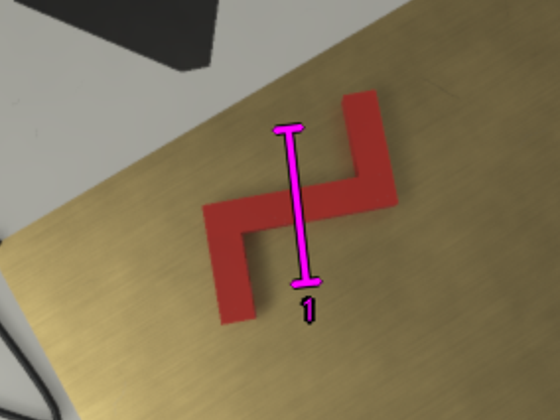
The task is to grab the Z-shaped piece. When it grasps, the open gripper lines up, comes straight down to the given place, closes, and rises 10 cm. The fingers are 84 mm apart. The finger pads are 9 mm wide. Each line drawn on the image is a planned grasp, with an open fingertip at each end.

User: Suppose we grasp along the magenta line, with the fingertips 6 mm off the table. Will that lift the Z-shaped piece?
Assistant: Yes.
